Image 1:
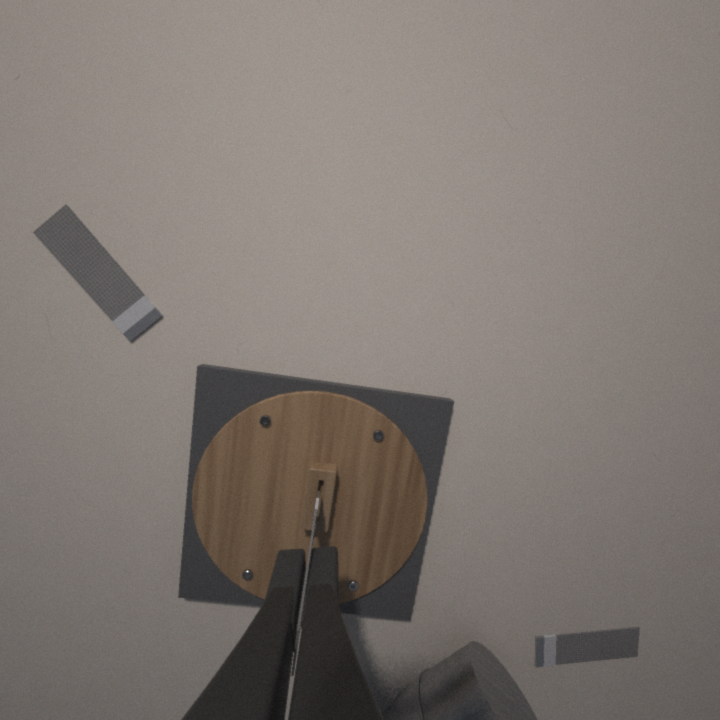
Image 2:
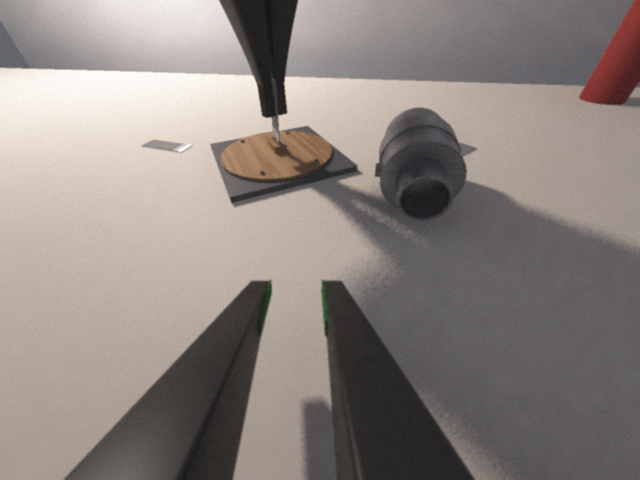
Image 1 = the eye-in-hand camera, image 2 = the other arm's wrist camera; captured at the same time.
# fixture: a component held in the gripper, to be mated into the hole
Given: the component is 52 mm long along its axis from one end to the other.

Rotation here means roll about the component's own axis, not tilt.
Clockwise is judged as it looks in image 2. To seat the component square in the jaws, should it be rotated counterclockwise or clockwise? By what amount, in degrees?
10° counterclockwise
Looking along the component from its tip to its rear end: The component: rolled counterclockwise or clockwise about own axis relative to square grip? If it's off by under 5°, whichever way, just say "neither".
counterclockwise
